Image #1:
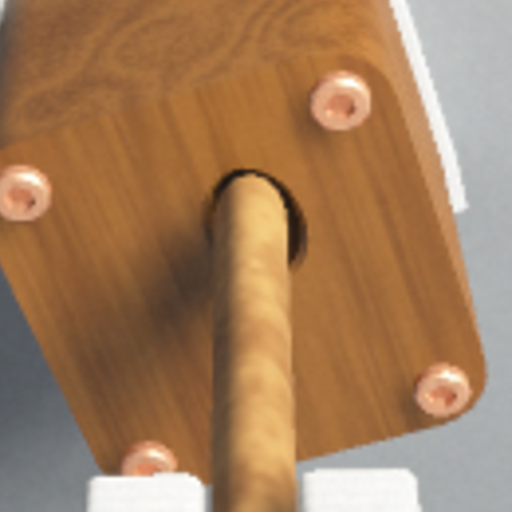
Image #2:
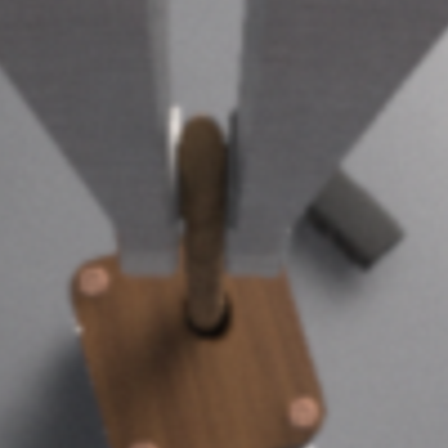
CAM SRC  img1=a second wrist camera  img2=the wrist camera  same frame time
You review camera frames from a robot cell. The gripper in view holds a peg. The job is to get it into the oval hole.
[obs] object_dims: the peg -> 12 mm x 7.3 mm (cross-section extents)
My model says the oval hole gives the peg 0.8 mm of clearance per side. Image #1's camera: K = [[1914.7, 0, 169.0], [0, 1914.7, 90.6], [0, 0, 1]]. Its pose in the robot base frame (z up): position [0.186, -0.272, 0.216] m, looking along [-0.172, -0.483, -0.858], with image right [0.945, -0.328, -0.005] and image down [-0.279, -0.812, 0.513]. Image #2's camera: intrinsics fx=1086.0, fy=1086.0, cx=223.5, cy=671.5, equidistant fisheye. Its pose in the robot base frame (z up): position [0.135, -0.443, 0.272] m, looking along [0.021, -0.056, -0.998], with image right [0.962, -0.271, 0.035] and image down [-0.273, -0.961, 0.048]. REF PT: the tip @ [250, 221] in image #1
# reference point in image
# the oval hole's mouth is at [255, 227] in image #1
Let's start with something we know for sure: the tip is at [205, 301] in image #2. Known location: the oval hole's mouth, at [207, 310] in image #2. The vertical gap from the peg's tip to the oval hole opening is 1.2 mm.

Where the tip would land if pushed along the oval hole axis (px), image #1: [250, 214]
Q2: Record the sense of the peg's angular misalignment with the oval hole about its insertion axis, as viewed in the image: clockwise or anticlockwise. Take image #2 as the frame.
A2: clockwise
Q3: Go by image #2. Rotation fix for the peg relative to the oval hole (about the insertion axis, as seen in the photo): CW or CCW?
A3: CCW
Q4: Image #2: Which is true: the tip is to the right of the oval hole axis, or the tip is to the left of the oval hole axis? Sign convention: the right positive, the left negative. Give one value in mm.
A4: -1
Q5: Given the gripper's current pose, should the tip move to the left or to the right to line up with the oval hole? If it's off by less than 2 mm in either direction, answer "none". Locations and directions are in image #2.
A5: none
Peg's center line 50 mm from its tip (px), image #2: [203, 217]
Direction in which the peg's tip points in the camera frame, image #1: [0.03, -0.52, 0.85]
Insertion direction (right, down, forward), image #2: [-0.04, -0.05, 1.00]
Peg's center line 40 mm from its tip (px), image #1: [253, 494]
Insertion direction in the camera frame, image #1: [0.01, -0.51, 0.86]
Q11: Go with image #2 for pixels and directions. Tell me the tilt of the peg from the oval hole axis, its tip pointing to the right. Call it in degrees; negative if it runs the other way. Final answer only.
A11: 1
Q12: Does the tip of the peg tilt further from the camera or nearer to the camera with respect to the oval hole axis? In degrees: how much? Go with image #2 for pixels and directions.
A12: Further, 1 deg
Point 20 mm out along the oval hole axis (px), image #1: [262, 349]
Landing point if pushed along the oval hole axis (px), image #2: [205, 303]
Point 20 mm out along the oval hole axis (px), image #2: [209, 281]
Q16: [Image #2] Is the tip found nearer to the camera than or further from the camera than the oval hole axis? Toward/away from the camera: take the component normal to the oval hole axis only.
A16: Further
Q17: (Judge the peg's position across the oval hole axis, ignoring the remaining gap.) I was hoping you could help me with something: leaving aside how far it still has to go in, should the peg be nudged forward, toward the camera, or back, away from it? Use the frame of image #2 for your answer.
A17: forward
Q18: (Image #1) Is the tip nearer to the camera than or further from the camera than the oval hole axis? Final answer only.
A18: Nearer
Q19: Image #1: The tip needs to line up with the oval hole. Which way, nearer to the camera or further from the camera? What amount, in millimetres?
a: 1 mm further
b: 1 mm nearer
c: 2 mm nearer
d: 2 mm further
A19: d
